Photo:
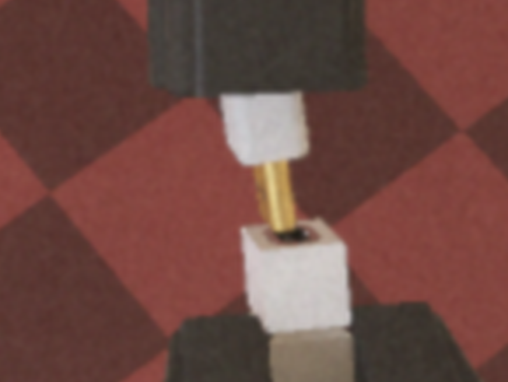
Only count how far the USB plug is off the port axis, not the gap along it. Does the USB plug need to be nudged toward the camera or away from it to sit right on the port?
Away from it
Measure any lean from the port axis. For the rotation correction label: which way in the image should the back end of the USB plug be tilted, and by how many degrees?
Right, 3.2°
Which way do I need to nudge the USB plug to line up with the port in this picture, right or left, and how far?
Right, 1.1 mm
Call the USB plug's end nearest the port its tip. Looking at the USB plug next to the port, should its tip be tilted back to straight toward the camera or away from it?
Its tip should be tilted back toward the camera.
